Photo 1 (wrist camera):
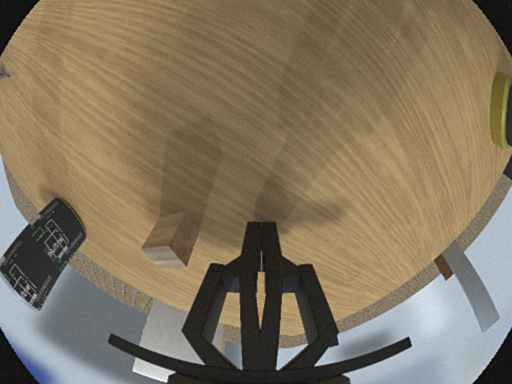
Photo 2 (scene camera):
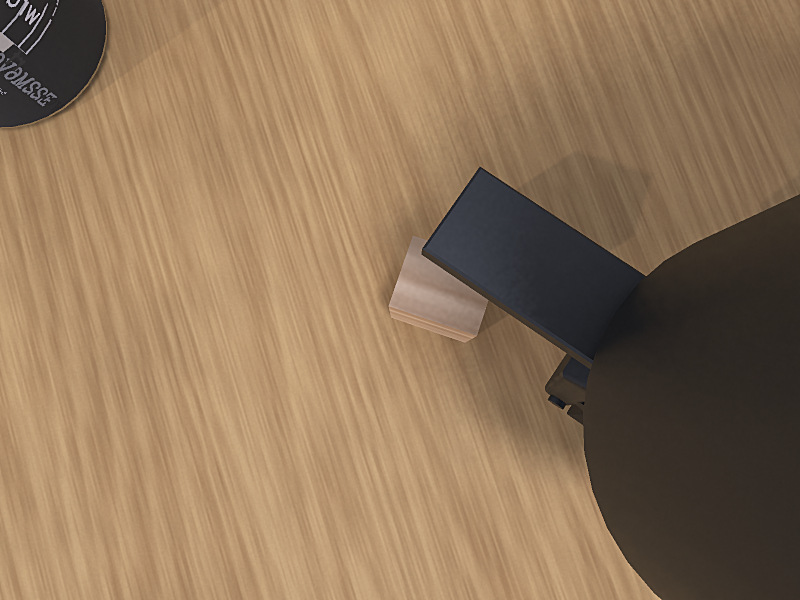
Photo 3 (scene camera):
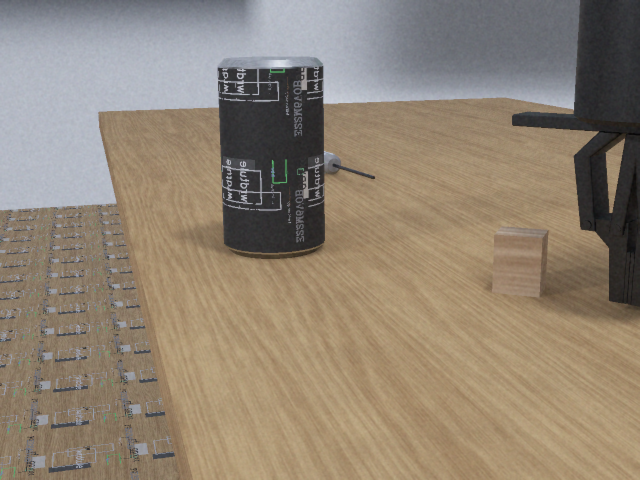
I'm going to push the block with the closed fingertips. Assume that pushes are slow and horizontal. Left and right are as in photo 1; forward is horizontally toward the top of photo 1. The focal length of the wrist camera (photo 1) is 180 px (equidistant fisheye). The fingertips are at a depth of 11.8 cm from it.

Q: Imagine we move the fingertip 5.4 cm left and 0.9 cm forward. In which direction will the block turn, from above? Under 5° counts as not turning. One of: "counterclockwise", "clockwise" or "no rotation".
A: counterclockwise
